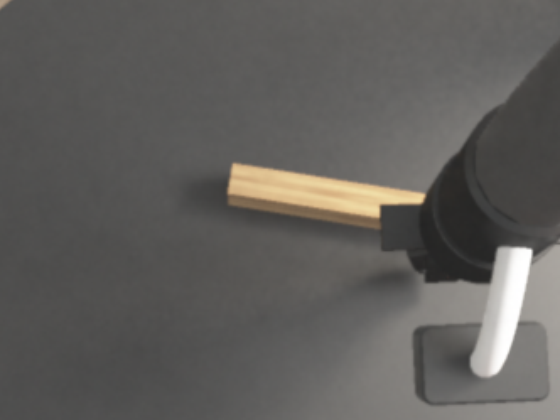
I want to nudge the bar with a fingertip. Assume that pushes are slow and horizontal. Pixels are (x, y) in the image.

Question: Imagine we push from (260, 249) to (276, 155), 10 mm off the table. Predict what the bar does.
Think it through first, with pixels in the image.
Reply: In the image, it goes mostly up.
The center of mass is at (337, 201).
The push's line passes left of the center of mass.
Pushing up, left of the center of mass, turns it clockwise.
Answer: It slides, and turns clockwise by about 35° (seen from above).
